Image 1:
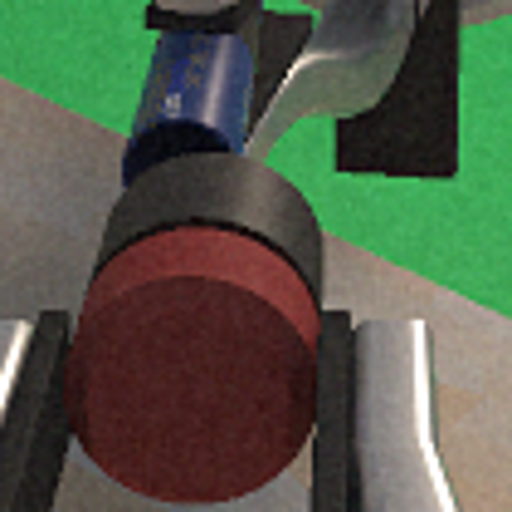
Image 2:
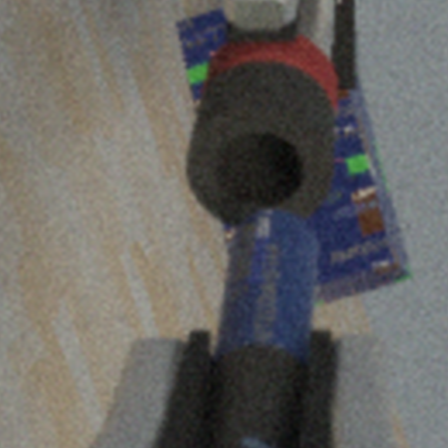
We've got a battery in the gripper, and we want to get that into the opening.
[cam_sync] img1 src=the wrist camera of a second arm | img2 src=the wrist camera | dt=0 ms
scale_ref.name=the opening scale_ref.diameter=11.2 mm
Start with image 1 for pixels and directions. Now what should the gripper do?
Shift the battery 4.2 mm right and 1.6 mm farther from the camera. Then push it straight in.
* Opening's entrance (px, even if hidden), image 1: (213, 256)
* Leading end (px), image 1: (179, 174)
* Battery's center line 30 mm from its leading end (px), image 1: (205, 54)
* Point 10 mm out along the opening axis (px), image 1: (221, 205)
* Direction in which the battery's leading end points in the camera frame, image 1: [0.01, 0.29, -0.96]
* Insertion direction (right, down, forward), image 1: [0.01, 0.29, -0.96]
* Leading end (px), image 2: (274, 244)
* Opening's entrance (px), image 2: (259, 170)
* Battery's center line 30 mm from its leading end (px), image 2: (256, 413)
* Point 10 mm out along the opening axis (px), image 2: (253, 214)
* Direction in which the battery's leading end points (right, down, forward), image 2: [-0.02, -0.48, 0.88]
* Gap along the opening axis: 11.1 mm
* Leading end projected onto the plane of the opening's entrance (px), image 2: (280, 195)
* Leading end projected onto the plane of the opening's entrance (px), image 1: (167, 229)
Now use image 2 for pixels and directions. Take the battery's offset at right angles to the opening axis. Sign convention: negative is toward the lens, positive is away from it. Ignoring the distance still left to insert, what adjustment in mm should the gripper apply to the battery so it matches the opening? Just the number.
-3.3
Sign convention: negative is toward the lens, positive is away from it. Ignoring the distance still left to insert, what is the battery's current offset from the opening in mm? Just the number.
3.3
